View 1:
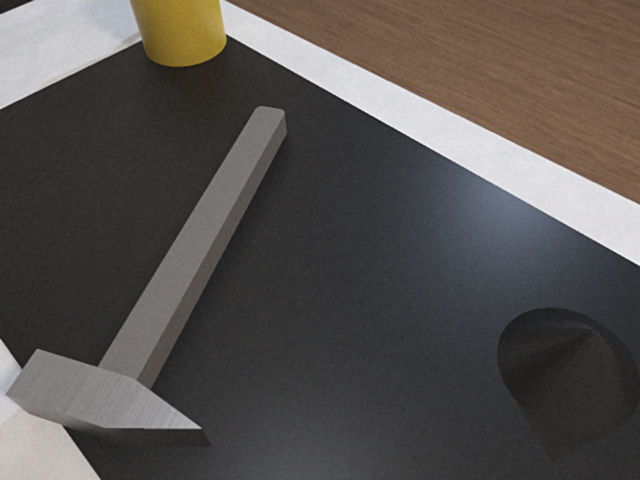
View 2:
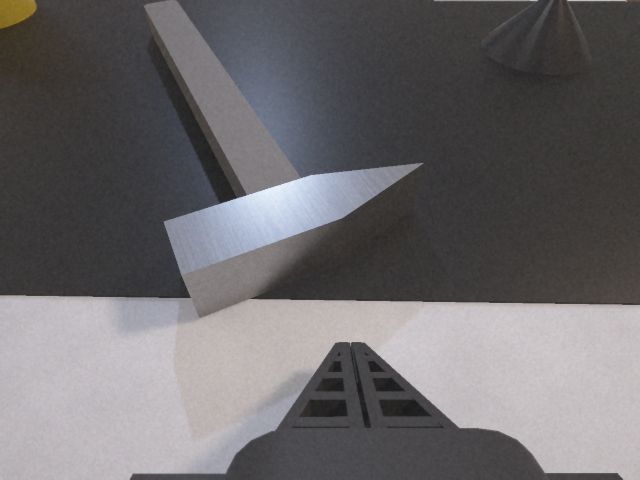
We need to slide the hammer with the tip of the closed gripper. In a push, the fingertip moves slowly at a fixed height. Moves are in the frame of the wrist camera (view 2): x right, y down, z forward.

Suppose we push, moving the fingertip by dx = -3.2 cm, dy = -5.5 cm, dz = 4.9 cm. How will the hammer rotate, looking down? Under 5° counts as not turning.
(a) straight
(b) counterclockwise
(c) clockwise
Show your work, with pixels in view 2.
The push goes from [349, 351] to [271, 202].
In view 2, it goes mostly up.
The center of mass is at [272, 206]. Projected to the push's height, it's at [273, 211].
The push's line passes through the center of mass.
Pushing up, through the center of mass, slides it with almost no turn.
Answer: a
